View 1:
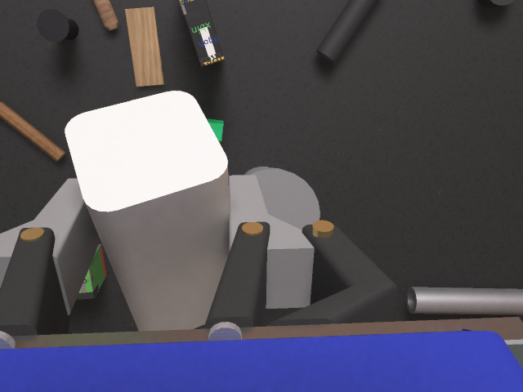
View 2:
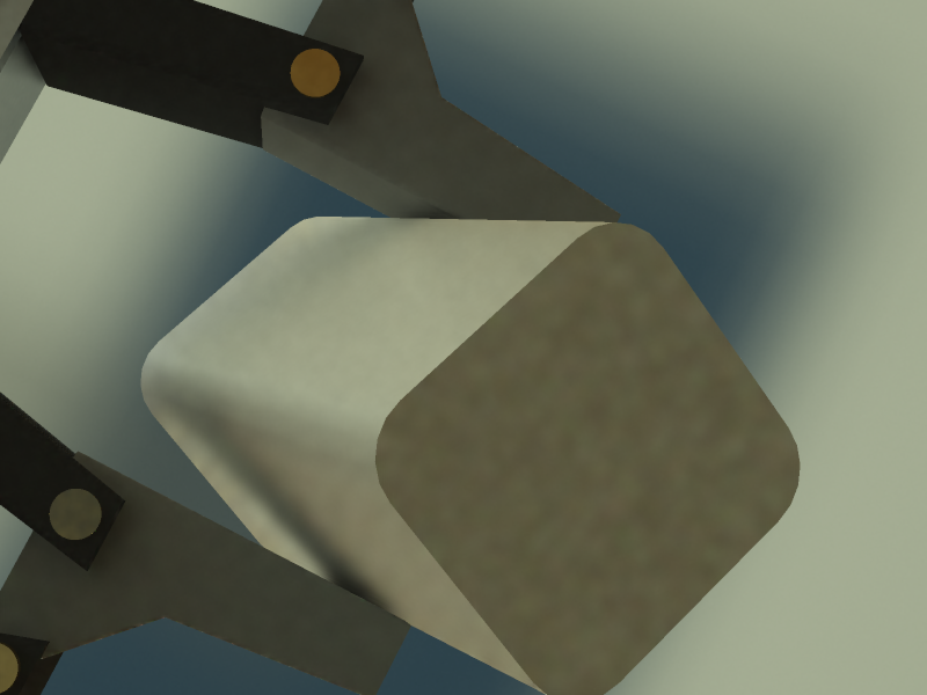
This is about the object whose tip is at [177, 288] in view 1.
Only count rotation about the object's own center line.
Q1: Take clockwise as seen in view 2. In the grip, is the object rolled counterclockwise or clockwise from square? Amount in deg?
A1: clockwise, 21.1°
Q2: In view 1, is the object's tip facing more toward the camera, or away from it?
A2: away
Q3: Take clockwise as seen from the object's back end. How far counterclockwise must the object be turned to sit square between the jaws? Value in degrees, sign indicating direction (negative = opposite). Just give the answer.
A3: -21.1
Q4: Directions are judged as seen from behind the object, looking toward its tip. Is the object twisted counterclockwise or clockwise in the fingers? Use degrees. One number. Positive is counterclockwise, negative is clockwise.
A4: 21.1
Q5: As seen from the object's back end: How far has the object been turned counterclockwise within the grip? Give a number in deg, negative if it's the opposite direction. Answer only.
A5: 21.1
